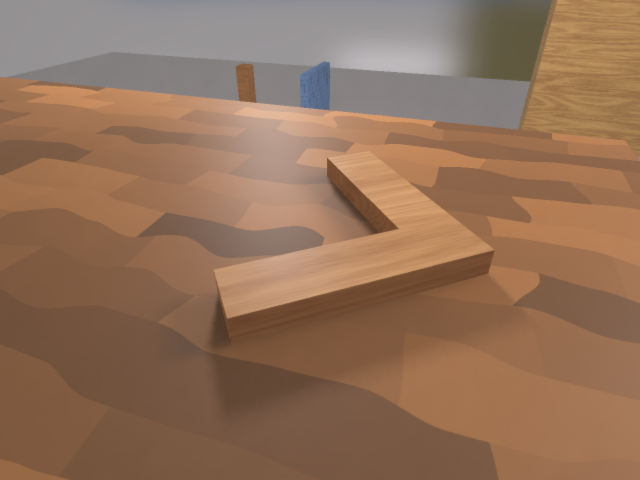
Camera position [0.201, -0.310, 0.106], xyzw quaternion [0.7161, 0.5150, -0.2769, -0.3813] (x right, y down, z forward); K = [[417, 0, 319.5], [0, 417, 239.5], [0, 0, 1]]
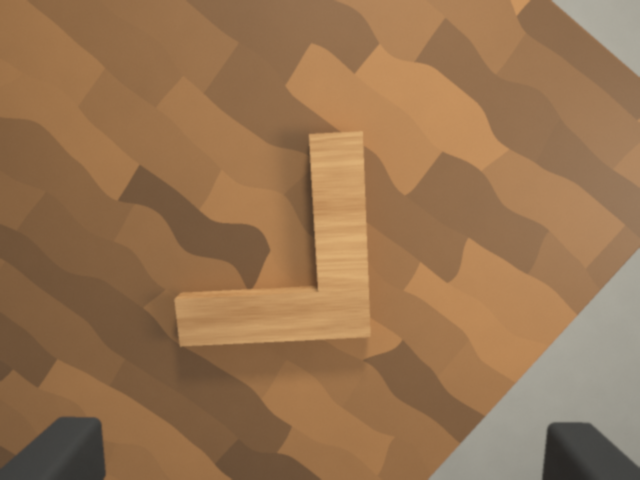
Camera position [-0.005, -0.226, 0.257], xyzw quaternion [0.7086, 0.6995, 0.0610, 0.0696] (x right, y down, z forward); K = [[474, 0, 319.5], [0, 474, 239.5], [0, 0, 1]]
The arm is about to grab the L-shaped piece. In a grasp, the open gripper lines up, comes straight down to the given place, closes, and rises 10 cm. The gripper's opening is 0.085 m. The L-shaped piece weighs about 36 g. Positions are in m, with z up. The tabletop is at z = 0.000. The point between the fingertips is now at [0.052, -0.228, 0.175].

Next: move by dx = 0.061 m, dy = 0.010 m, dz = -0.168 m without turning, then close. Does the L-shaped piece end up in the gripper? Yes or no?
No

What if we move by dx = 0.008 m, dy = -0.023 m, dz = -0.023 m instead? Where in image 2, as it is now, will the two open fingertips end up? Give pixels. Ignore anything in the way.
[58, 419] and [405, 423]

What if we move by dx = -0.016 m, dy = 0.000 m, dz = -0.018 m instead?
[134, 337] and [512, 340]

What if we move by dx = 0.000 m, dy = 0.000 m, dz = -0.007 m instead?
[119, 427] and [527, 432]

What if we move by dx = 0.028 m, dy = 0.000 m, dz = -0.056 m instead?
[192, 419] and [458, 422]
